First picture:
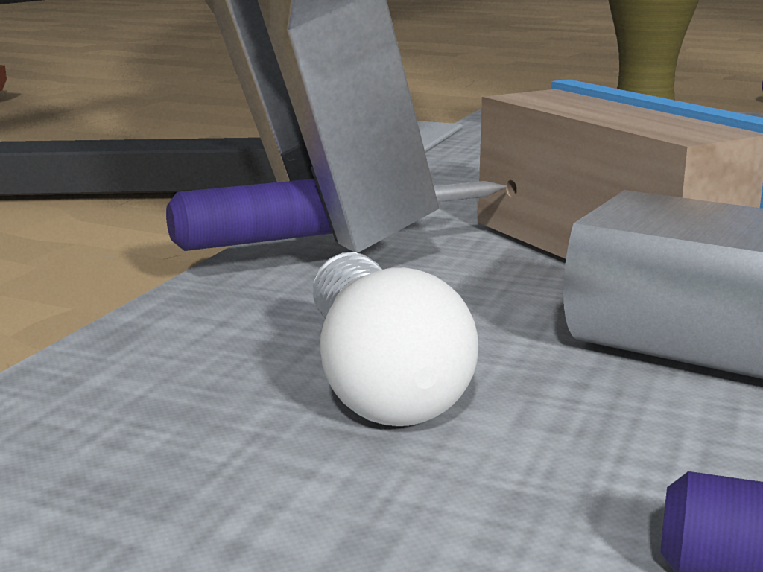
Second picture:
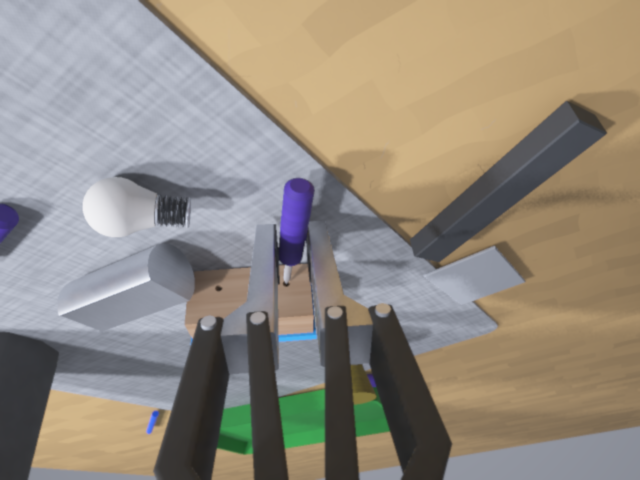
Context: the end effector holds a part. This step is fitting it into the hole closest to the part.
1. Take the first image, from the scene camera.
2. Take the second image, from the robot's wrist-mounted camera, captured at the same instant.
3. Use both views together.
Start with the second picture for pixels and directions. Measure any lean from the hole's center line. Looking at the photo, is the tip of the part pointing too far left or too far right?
It's pointing too far left.
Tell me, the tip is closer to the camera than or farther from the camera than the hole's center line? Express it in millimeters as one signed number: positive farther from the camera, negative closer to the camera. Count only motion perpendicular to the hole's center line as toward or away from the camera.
-1
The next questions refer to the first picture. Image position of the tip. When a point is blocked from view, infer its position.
(505, 186)
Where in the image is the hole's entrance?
(511, 188)
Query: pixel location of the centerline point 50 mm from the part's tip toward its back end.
(279, 211)
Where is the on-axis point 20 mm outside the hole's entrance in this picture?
(431, 201)
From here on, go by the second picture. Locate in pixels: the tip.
(286, 283)
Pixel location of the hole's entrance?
(286, 283)
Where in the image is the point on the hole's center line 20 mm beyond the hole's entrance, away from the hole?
(284, 261)
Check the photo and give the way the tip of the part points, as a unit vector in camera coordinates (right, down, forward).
[-0.12, 0.57, 0.81]
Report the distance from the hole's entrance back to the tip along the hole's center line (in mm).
1 mm
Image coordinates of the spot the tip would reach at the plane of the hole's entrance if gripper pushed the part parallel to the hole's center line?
(286, 284)
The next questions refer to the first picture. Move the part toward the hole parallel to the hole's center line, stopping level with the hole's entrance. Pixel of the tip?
(511, 185)
